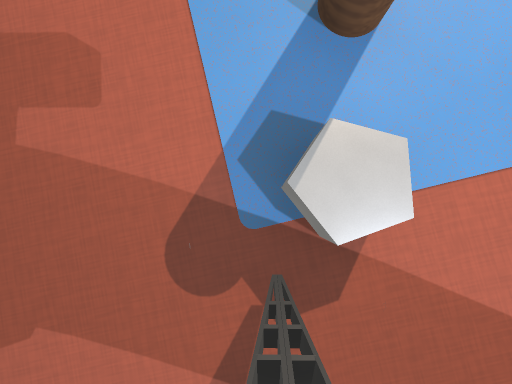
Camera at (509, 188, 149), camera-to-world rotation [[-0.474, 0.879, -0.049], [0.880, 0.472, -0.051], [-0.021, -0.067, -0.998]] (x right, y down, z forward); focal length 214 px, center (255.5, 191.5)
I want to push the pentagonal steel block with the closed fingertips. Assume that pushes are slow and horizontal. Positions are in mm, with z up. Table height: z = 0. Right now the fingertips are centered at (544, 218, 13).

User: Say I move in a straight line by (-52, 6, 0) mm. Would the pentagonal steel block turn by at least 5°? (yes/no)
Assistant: no

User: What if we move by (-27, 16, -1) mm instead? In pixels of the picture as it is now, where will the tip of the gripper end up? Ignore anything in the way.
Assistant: (318, 251)

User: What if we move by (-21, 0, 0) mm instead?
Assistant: (292, 248)

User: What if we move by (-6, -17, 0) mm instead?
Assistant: (257, 256)

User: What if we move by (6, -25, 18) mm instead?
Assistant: (234, 276)
